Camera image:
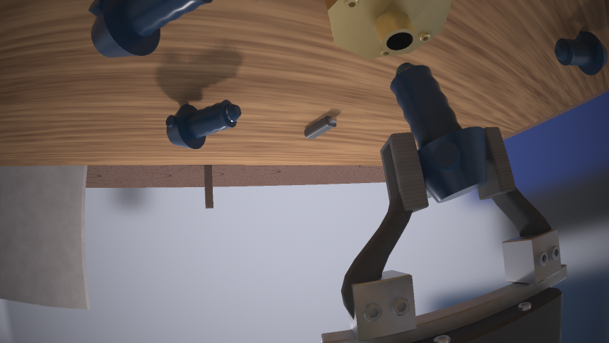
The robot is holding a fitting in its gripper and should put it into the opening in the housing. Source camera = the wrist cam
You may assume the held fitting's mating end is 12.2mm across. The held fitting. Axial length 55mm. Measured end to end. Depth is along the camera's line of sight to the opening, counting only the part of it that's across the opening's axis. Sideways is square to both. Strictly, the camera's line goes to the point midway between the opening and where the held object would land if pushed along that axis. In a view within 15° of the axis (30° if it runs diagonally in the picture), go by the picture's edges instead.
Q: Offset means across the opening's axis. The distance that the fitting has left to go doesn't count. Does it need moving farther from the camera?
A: Yes.
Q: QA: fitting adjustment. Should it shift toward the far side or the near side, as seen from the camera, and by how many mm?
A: Far side, 2.8 mm
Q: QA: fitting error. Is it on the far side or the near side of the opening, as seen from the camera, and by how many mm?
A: Near side, 2.8 mm
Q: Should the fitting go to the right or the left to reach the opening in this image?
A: The right
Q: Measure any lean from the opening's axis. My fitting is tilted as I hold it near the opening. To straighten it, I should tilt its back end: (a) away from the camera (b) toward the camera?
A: a
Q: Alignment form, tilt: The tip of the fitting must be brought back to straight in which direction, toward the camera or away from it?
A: The tip must be brought back 2° toward the camera.
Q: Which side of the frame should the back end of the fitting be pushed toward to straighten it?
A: Left
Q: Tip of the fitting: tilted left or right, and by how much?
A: Left by 9°
